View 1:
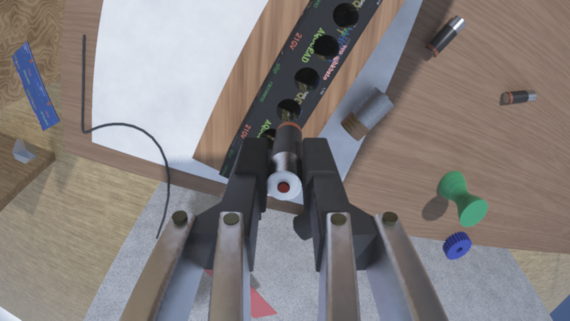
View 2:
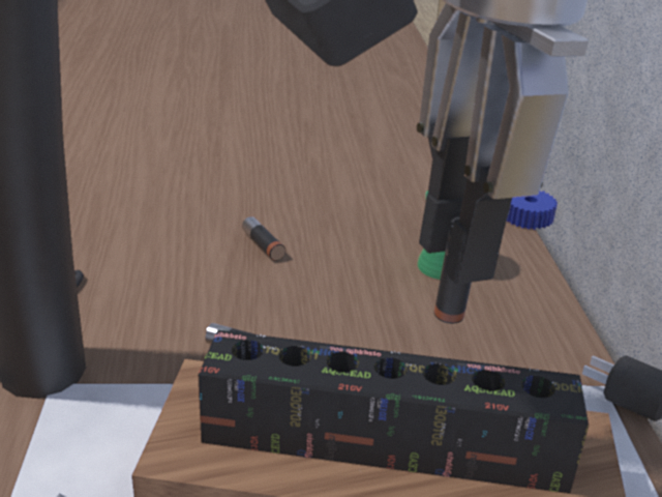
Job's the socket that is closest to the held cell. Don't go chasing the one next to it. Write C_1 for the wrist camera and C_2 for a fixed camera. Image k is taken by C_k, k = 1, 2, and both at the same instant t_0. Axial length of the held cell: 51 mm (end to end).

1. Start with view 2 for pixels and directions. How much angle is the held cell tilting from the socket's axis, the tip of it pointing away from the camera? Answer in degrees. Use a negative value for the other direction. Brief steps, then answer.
Tip at [448, 314]
10 mm back along its center line: [452, 297]
If it were straight, that would be at [451, 297]
The difference has a component of 0.4 px closer to the camera
At about 1.21 px/mm, that's 0.4 / 1.21 = 0.3 mm
Its rear end leans asin(0.3 / 10) = 2° that way, so its tip points farther from the camera
Answer: +2
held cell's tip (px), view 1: [289, 133]
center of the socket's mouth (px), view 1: [288, 110]
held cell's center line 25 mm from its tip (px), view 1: [286, 155]
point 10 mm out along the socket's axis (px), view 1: [288, 115]
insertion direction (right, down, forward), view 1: [0.00, -0.47, 0.88]
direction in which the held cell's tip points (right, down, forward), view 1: [0.06, -0.49, 0.87]
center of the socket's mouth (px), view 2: [439, 374]
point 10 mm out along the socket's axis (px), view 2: [441, 358]
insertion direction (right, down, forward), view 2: [-0.05, 0.85, 0.52]
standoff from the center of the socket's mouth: 35.5 mm
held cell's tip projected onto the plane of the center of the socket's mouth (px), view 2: [440, 373]
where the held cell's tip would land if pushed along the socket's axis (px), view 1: [288, 111]
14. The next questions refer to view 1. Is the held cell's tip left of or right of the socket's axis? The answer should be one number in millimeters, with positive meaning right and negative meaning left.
0.0
